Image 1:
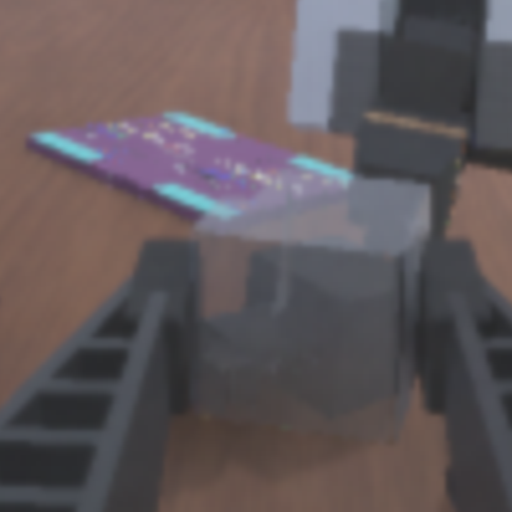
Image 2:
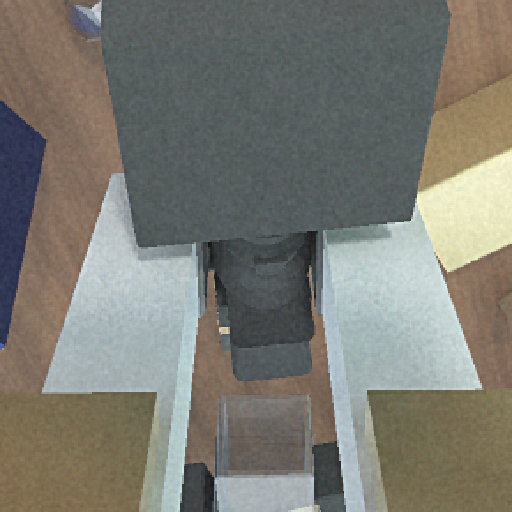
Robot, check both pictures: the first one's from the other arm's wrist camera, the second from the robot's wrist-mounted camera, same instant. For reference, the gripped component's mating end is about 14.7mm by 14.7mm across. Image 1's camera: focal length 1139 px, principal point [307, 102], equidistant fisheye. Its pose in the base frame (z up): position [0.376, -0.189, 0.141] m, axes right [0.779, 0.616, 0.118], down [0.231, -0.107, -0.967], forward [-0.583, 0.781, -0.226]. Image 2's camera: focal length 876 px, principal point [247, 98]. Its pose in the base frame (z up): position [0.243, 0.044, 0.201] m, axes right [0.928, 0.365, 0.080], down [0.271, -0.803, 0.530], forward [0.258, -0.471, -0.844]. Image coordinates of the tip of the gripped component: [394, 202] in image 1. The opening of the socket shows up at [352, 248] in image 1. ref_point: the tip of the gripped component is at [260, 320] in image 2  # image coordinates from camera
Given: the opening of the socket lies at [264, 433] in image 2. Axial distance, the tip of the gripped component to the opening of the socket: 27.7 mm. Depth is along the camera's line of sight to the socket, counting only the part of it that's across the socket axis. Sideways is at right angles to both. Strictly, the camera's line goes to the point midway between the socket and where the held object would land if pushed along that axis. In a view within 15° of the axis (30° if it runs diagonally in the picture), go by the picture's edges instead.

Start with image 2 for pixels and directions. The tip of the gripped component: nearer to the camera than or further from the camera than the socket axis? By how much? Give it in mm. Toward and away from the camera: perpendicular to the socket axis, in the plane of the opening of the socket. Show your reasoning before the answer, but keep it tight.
Image 2: tip at [260, 320], socket at [264, 433]
Image 1: tip at [394, 202], socket at [352, 248]
Let g be the gap along the axis, d the offset away from image 2's camera, and s the offset to the right in image 2
s ≈ 0.1 mm
In image 2 it looks 18.5 mm out along the axis: 0.57 g + 0.82 d = 18.5
In image 1 it looks 8.6 mm out along the axis: 0.41 g - 0.82 d + 0.41 s = 8.6
Solving: g = 27.6 mm, d = 3.4 mm
Answer: 3.4 mm further
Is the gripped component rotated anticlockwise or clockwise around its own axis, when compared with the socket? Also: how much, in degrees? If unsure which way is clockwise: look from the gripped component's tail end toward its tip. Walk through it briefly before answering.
Across its tip, its midline runs from [230, 323] to [289, 316]
Matched to the socket, that would run from [230, 320] to [290, 319]
So it's rolled about 6° anticlockwise
Answer: 6° anticlockwise
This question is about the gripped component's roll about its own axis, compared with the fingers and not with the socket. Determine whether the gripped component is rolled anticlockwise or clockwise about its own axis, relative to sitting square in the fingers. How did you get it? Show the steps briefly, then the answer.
Across its tip, its midline runs from [230, 323] to [289, 316]
Square in the fingers, that would run from [230, 320] to [290, 319]
So it's rolled about 6° anticlockwise
Answer: anticlockwise
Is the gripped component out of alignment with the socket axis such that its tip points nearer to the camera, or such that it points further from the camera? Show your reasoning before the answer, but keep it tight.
If it were straight, the gripped component would be seen about 41° from end-on
It's seen about 31° from end-on
Its tail end leans 41 - 31 = 10° nearer to the camera, so its tip points further from the camera
Answer: further
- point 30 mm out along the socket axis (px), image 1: [398, 175]
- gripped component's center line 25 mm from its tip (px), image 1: [426, 127]
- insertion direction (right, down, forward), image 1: [-0.25, 0.23, -0.94]
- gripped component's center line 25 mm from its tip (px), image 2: [259, 234]
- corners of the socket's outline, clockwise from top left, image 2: [225, 399], [302, 398], [306, 469], [223, 470]
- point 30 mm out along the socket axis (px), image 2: [259, 325]
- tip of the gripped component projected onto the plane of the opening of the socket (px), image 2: [264, 418]
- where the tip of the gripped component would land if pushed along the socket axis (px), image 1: [350, 274]
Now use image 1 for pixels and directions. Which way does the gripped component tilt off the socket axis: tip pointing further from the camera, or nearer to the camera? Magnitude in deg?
10° further
